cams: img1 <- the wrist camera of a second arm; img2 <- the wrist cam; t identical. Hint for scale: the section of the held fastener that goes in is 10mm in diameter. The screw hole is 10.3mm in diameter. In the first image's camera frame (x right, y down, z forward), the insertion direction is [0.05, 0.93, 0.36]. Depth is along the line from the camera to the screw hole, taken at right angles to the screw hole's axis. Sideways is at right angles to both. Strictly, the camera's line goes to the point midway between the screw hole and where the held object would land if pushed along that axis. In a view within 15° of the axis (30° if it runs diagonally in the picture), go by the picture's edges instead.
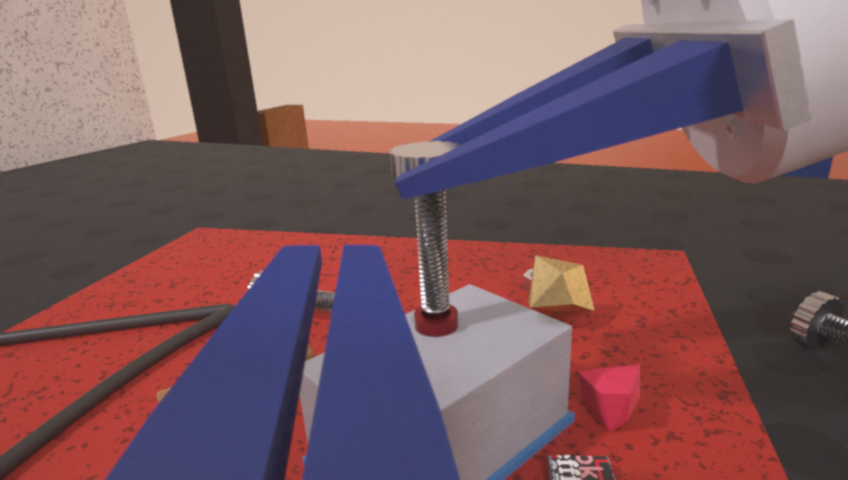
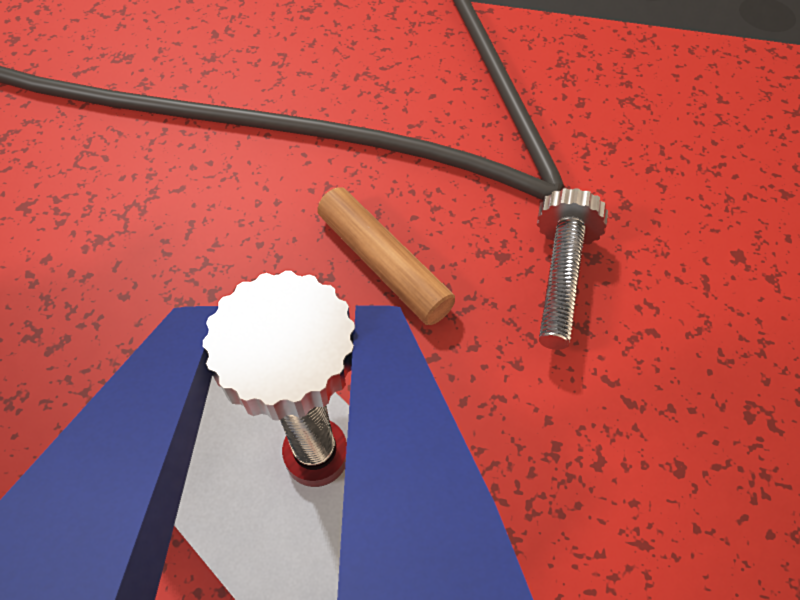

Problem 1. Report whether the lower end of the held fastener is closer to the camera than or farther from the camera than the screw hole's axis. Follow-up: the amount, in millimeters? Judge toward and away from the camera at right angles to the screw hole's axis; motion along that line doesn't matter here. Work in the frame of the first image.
Closer, 0.1 mm

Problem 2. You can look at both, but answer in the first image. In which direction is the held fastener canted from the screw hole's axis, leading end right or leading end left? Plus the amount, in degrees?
0.0°
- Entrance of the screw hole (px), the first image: (435, 312)
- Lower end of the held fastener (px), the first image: (435, 306)
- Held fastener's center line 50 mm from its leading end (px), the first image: (428, 163)
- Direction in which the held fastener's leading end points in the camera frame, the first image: [0.05, 0.93, 0.36]
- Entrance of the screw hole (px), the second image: (314, 448)
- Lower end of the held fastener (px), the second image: (313, 444)
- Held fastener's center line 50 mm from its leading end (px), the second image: (283, 346)
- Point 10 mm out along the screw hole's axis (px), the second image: (310, 433)
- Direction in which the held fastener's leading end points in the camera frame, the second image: [-0.02, 0.52, 0.86]
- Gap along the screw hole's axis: 2.4 mm
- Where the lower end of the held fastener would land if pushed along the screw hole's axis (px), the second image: (314, 448)
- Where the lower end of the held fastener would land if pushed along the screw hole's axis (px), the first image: (435, 312)
